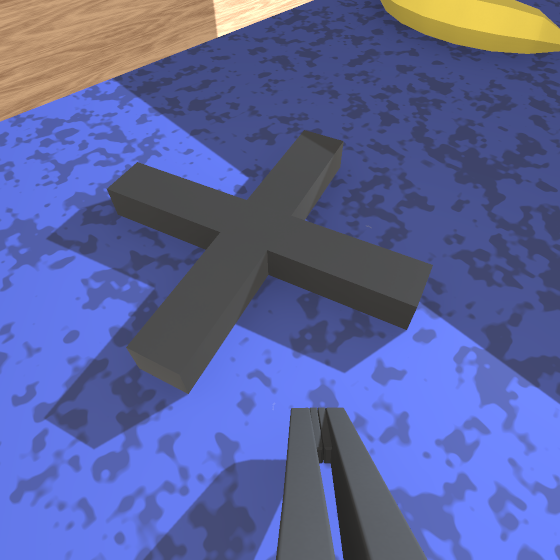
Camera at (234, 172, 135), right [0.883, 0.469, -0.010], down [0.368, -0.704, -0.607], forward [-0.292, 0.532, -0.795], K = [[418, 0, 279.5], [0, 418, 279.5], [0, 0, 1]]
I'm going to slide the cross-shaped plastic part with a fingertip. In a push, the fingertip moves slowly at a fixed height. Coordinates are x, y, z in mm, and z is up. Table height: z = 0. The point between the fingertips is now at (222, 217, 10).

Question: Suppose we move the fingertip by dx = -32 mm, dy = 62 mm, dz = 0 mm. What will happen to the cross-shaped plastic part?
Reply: It slides, and turns counterclockwise by about 15° (seen from above).

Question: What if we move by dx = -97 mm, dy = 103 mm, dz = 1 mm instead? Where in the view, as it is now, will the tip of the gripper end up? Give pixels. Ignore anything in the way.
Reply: (228, 143)
